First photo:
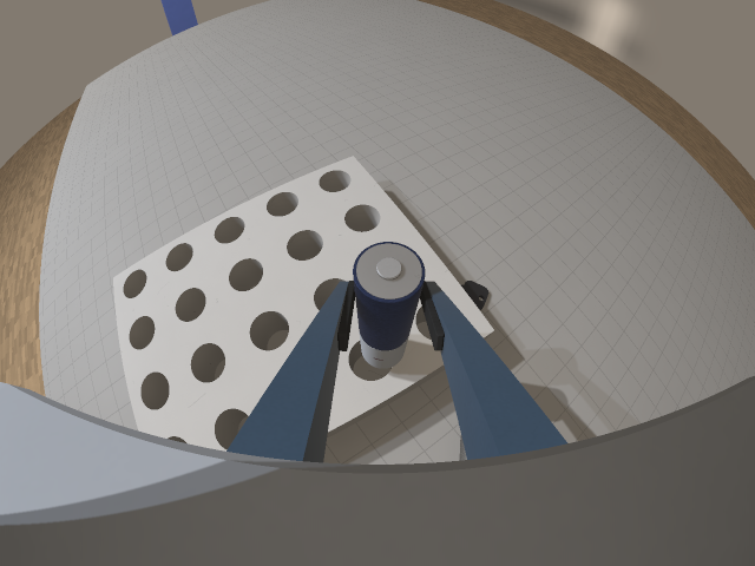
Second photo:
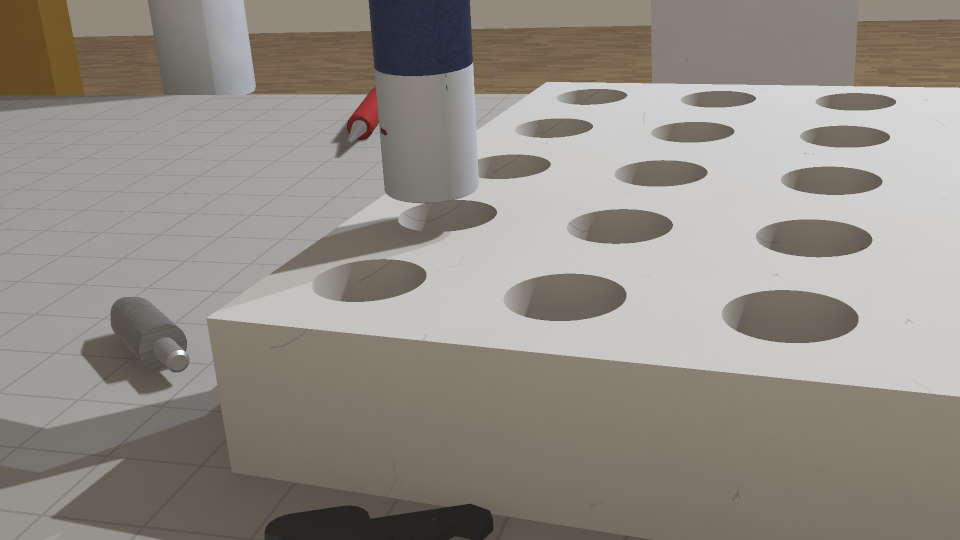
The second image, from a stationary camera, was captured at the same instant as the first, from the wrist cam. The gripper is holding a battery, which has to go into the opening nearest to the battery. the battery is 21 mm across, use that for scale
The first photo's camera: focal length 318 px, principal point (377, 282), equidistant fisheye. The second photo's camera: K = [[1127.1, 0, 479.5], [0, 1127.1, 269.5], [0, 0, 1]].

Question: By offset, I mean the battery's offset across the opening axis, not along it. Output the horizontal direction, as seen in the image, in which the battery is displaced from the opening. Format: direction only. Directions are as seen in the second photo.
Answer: left
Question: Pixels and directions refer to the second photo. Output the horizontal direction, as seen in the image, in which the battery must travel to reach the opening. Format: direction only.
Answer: right
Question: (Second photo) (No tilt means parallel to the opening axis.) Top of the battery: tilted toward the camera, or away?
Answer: Toward
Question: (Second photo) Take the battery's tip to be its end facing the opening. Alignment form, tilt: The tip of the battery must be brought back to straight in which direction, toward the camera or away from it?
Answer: The tip must be brought back 2° toward the camera.
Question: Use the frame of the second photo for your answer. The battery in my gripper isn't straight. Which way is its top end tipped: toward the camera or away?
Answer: Toward the camera.
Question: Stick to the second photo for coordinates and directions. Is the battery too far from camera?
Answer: No
